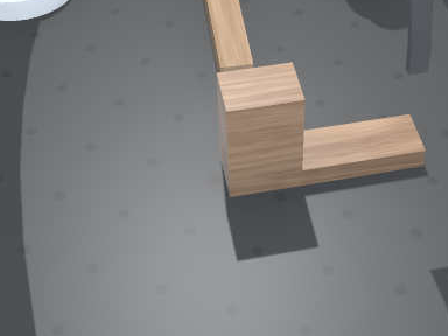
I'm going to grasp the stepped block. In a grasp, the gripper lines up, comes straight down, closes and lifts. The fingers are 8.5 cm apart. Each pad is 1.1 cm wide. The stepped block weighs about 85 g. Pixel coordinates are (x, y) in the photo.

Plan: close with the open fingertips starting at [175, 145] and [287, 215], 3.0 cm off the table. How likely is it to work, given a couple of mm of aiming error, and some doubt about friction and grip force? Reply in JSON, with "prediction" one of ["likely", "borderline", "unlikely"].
{"prediction": "unlikely"}
